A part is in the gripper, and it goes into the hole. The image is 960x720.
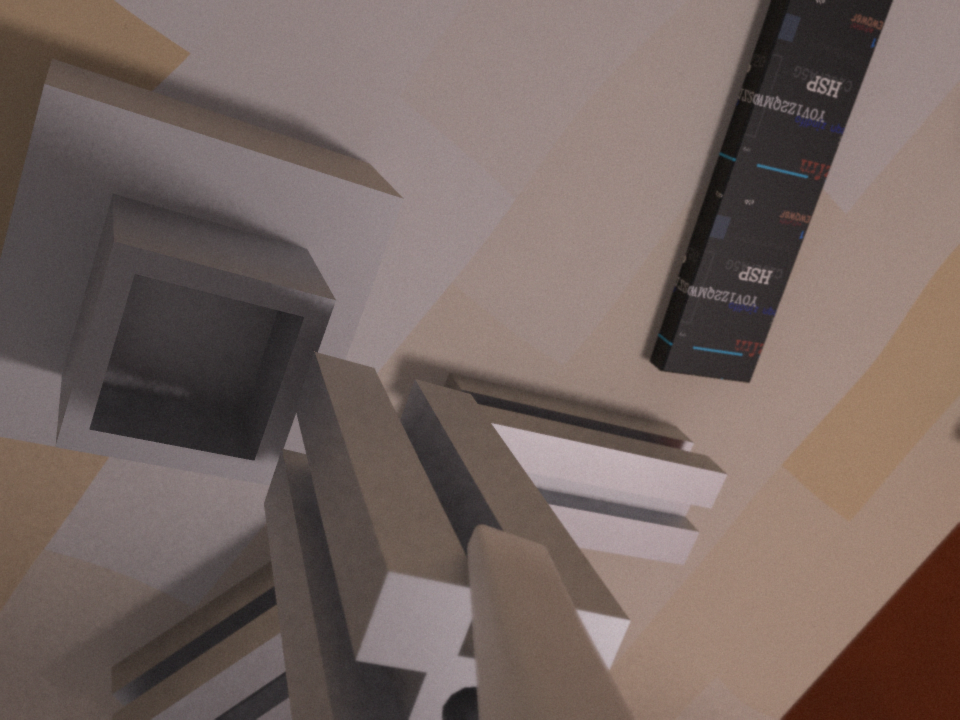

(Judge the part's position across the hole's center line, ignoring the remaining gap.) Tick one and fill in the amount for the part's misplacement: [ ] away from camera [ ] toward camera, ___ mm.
Away from camera, 18.0 mm
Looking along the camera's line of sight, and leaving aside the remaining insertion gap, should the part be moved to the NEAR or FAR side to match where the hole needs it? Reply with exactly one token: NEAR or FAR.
NEAR
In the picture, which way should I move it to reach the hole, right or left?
left
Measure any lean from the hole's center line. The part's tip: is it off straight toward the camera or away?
Away, by 6°.
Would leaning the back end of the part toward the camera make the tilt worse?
Yes
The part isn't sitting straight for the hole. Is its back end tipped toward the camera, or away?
Toward
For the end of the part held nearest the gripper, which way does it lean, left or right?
left
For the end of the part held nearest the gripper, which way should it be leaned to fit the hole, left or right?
right
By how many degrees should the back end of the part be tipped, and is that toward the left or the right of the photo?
3°, toward the right.
